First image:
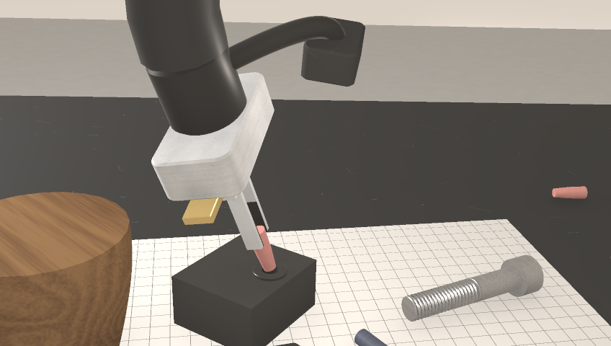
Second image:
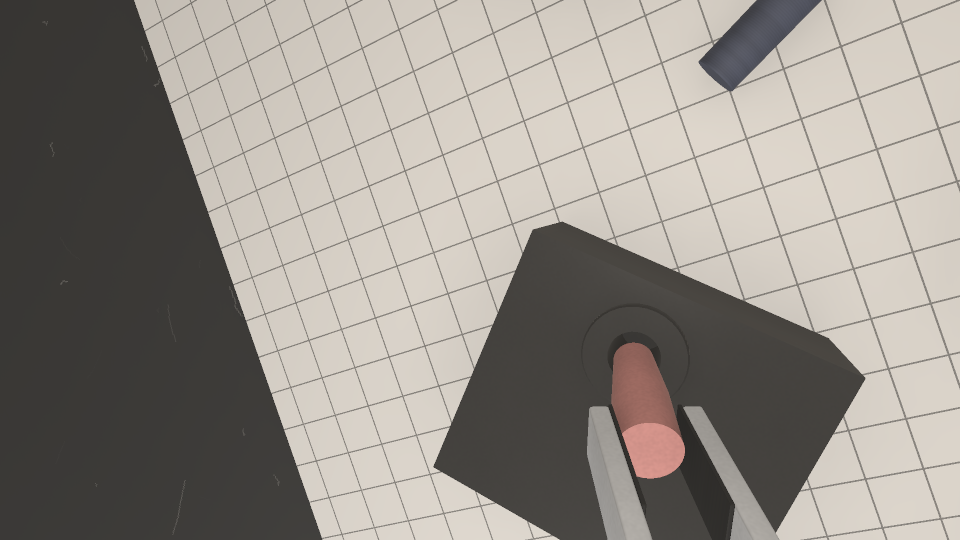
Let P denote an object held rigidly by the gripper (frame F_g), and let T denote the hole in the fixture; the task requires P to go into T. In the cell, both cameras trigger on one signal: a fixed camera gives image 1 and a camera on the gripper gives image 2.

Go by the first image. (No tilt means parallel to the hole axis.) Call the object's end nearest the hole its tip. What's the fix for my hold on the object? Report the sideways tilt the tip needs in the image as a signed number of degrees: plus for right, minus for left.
-17°
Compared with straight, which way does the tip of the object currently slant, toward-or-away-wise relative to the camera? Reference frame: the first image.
Away from the camera
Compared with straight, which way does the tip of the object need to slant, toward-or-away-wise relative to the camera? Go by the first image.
Toward the camera
